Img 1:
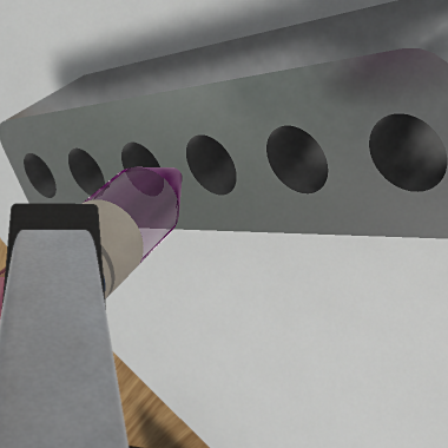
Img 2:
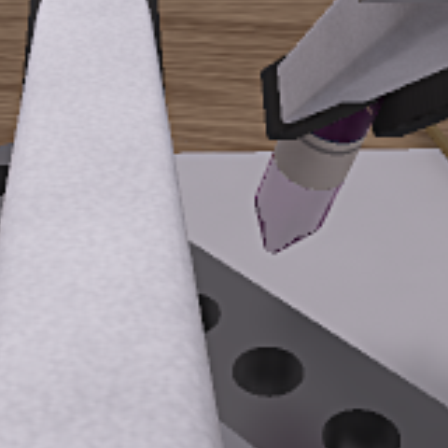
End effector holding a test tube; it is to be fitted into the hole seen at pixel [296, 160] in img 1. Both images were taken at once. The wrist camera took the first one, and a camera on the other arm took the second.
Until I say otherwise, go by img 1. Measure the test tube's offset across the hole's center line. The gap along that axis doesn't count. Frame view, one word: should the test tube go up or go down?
down
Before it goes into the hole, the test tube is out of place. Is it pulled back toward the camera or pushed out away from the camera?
Pushed out
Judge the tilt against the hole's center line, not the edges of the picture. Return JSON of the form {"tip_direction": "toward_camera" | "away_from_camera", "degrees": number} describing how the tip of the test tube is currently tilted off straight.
{"tip_direction": "away_from_camera", "degrees": 21}
